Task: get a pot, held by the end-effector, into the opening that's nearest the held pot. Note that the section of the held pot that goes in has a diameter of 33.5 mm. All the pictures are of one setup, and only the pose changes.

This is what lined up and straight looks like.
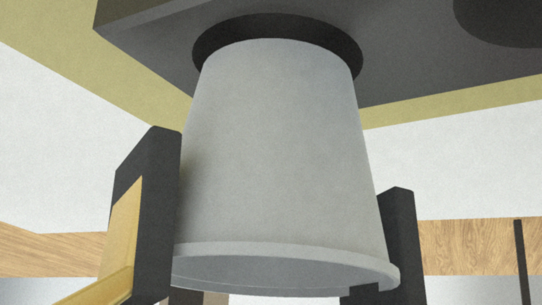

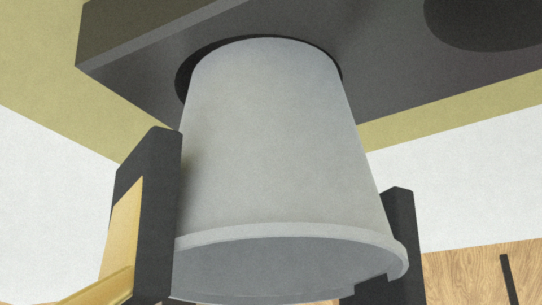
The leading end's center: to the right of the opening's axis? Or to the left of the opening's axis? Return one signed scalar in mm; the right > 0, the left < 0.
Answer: 1.4
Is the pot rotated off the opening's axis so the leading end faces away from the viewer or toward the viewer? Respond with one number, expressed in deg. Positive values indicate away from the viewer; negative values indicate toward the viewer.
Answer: 0
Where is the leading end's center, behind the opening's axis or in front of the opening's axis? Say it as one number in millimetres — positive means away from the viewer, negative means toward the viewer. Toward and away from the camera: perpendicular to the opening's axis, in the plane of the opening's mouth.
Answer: -2.0
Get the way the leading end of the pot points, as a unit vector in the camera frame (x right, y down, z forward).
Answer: [-0.04, -0.89, 0.45]

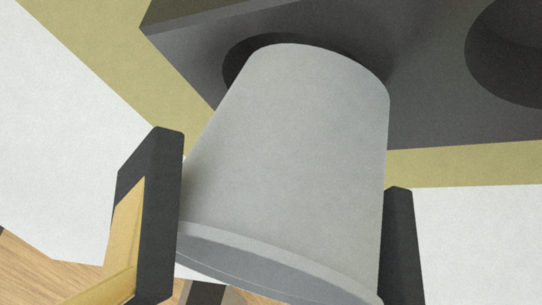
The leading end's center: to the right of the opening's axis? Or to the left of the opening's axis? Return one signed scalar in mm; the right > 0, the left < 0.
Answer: 4.1
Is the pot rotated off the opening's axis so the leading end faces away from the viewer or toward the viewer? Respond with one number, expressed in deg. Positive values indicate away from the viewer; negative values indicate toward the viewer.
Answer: -8
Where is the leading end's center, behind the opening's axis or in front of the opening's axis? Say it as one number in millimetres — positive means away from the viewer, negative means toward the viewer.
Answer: -8.3
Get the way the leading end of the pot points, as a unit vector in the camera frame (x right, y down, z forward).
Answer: [0.31, -0.89, 0.35]

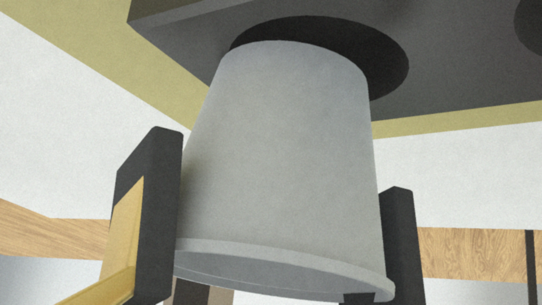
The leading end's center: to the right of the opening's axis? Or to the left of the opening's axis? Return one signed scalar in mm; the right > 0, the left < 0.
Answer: -5.2
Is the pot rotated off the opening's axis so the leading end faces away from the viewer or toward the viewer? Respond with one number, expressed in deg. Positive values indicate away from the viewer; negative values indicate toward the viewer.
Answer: 0
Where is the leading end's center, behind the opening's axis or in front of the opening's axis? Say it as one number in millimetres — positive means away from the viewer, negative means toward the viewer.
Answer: 5.5
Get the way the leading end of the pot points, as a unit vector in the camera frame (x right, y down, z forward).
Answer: [0.15, -0.93, 0.34]
